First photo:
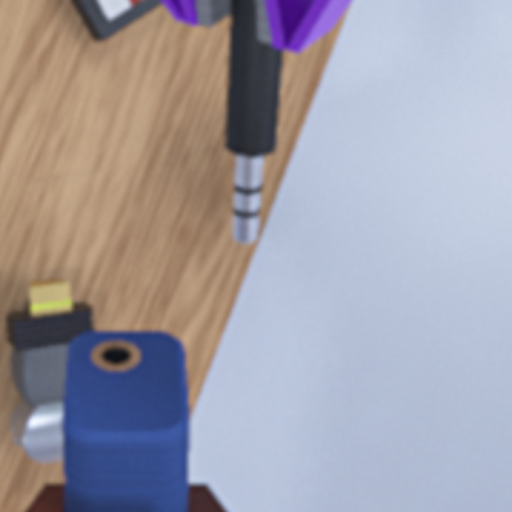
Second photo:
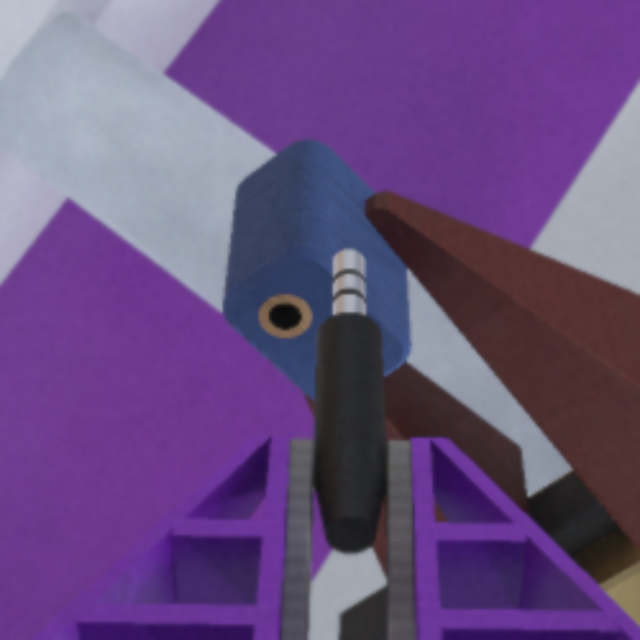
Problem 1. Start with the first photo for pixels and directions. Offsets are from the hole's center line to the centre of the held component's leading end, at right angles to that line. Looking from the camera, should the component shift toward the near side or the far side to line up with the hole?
Near side

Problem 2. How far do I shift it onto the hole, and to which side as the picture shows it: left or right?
16.8 mm to the left
